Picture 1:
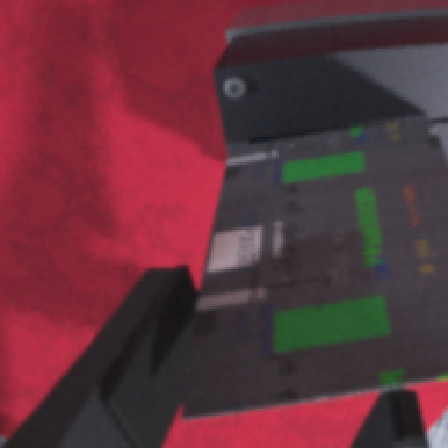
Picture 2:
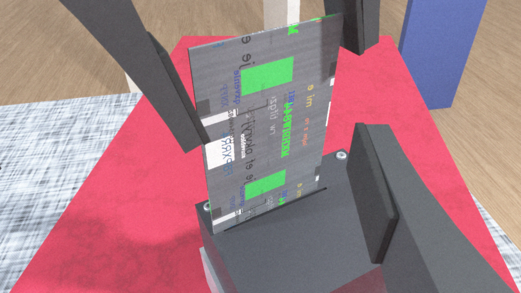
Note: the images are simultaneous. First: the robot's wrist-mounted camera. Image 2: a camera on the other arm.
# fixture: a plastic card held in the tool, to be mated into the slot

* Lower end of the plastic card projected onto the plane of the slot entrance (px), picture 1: [330, 130]
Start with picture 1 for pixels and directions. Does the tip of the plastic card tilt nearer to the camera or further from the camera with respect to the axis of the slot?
Nearer
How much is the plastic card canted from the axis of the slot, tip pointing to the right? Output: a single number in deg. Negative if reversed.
-0.8
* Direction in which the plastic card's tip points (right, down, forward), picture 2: [0.00, 0.75, 0.66]
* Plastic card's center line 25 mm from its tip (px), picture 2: [269, 171]
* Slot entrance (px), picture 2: [277, 208]
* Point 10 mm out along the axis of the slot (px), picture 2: [277, 192]
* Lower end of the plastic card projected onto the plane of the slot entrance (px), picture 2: [268, 211]
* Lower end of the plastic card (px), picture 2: [268, 209]
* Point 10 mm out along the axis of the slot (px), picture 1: [350, 144]
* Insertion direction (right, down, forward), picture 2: [0.04, 0.78, 0.62]
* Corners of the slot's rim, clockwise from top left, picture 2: [224, 228], [324, 187], [326, 189], [226, 231]
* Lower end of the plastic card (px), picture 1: [330, 132]
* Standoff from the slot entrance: 1.4 mm
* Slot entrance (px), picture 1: [349, 128]
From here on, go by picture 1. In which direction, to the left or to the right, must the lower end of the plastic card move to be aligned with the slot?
Right
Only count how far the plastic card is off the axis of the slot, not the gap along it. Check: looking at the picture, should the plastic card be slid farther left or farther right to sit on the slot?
Farther right
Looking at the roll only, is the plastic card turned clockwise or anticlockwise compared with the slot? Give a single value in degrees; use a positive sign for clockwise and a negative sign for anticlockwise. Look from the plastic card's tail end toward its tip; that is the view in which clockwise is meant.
-2.0
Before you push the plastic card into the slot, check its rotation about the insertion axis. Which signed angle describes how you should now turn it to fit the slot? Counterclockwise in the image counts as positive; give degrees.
-2.0°
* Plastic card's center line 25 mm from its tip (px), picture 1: [332, 181]
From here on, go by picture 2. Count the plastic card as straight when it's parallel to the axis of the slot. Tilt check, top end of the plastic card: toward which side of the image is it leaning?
Right
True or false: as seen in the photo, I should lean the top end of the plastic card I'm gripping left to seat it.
True
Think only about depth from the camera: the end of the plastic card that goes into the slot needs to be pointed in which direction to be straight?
Toward the camera
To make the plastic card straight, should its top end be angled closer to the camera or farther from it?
It should be angled farther from the camera.
